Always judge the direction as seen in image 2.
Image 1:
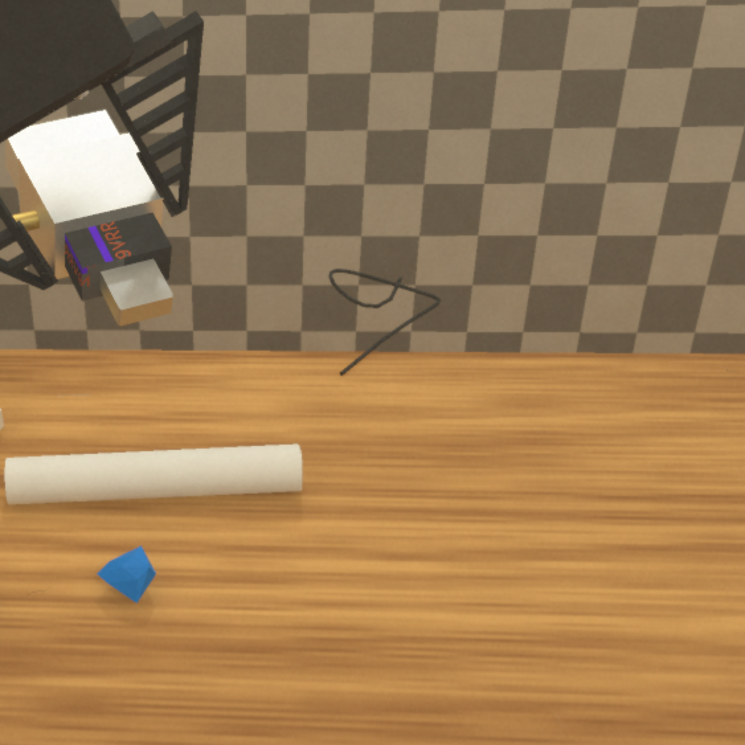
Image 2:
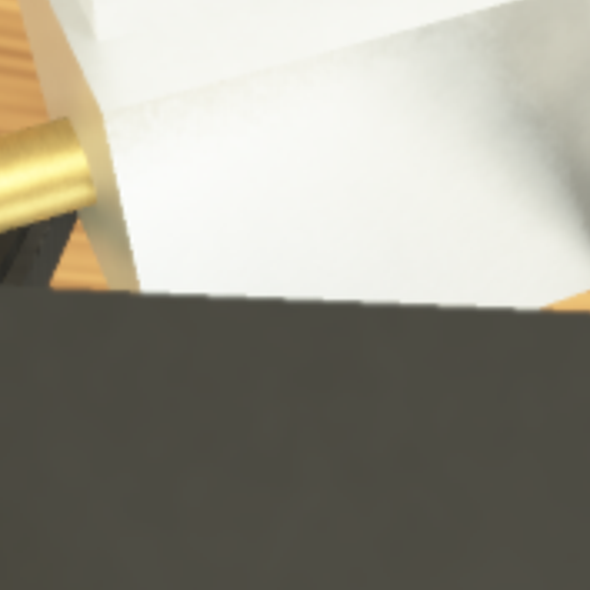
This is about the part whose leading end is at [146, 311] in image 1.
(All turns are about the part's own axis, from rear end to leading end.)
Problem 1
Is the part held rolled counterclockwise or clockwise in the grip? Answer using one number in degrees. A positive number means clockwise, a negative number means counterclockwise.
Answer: -25
